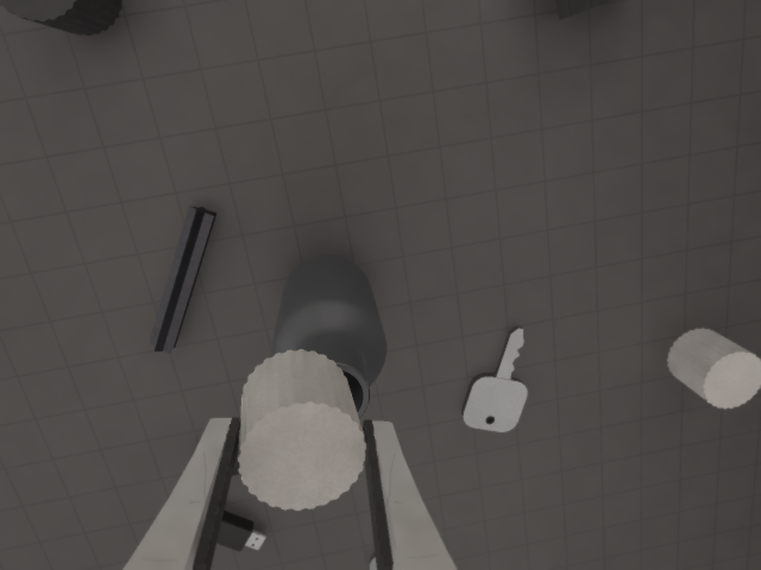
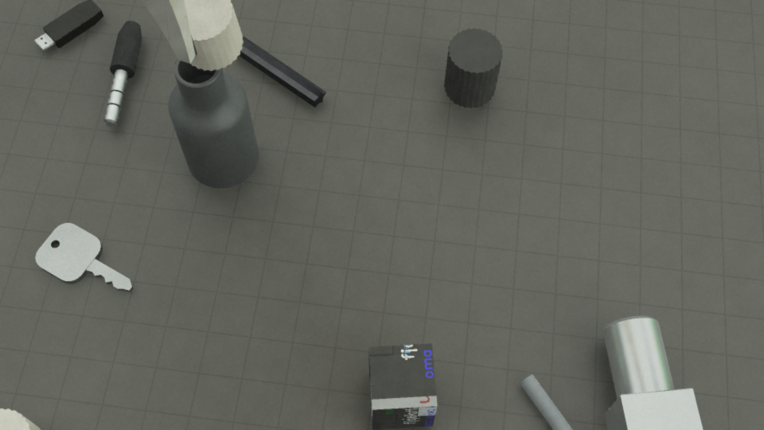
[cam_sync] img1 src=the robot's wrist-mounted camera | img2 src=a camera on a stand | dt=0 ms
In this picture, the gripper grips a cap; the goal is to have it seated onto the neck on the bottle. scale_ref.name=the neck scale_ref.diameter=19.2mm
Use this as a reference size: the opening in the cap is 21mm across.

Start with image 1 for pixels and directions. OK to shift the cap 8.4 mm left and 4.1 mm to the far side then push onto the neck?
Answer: Not yet. That move goes the wrong way. Tilt the cap's rear end 6° left, pivoting on its leading end. Move the cap 8.4 mm right and 4.1 mm to the far side. Then slide it straight on.
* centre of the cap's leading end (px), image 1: (296, 397)
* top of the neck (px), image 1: (331, 397)
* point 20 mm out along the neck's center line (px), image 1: (333, 445)
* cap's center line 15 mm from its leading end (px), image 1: (301, 435)
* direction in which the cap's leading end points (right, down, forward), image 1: [-0.21, -0.32, 0.92]
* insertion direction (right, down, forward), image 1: [-0.11, -0.31, 0.94]
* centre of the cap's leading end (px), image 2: (212, 43)
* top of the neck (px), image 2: (197, 67)
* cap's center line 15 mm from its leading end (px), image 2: (204, 23)
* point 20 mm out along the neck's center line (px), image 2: (188, 37)
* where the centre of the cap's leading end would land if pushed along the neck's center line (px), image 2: (215, 54)
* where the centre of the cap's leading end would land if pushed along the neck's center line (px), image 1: (297, 382)

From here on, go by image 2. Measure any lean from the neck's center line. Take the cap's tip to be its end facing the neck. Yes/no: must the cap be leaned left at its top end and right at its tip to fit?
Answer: no

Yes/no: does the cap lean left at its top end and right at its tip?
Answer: yes
